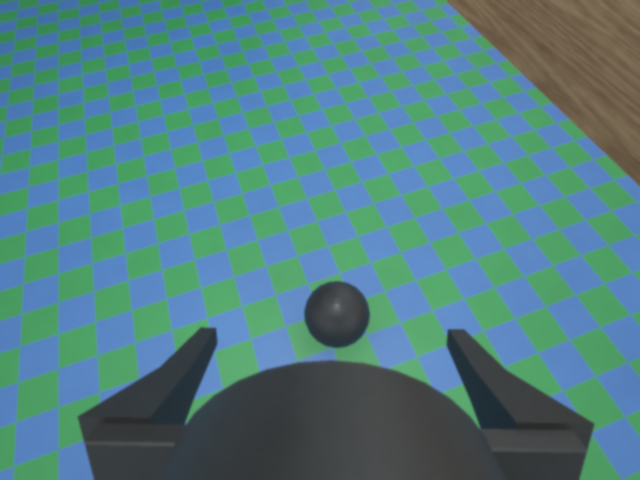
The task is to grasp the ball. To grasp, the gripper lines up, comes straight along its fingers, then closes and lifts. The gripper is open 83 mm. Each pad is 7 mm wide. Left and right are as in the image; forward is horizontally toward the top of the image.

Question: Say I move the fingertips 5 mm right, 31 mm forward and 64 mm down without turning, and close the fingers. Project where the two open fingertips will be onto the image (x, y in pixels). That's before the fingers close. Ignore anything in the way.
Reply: (262, 314) and (415, 315)

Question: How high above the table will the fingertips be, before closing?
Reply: 15 mm

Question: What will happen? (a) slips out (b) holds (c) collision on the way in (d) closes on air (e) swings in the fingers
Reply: b

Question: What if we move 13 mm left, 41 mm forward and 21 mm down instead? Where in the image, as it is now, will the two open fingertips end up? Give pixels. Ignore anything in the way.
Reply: (212, 261) and (390, 262)

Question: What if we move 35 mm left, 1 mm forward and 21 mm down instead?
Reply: (145, 349) and (346, 351)
